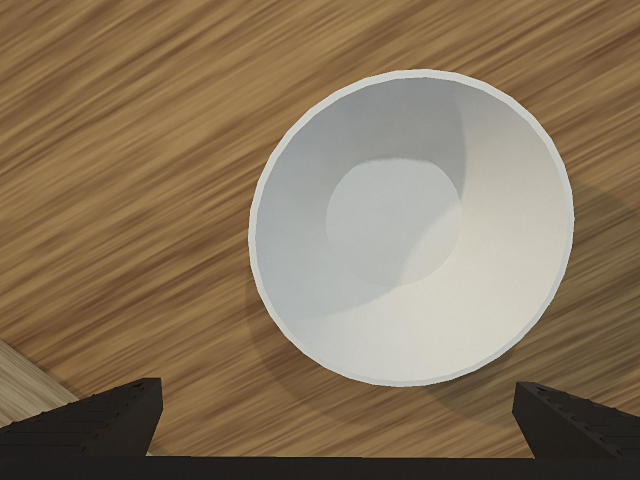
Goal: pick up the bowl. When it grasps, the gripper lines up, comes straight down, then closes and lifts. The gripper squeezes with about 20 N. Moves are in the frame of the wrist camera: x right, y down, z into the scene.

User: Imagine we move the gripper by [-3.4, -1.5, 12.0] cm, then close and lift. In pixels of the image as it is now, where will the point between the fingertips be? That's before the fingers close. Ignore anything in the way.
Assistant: [269, 291]

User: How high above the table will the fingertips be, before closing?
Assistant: 3.6 cm

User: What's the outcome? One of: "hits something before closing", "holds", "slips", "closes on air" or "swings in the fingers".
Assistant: swings in the fingers
